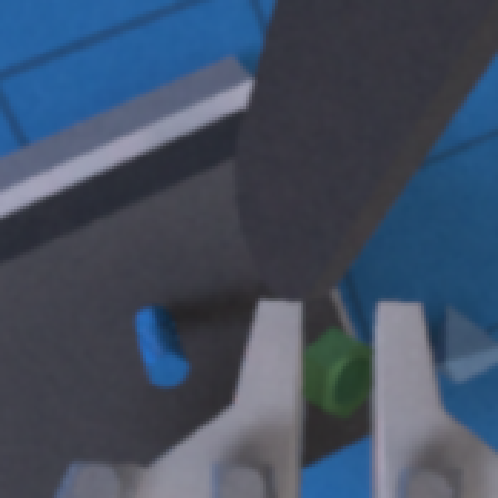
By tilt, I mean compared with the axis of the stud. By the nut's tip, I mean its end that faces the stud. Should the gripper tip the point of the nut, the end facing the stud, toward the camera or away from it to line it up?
Away from it

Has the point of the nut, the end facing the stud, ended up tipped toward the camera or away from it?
Toward the camera

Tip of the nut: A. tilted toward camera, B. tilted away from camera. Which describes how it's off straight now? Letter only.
A

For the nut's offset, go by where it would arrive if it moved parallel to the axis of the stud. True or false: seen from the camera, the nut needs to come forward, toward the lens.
False

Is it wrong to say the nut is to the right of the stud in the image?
No

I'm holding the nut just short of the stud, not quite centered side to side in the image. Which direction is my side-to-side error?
Rightward.

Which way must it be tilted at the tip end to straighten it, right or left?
right

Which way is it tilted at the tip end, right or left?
left
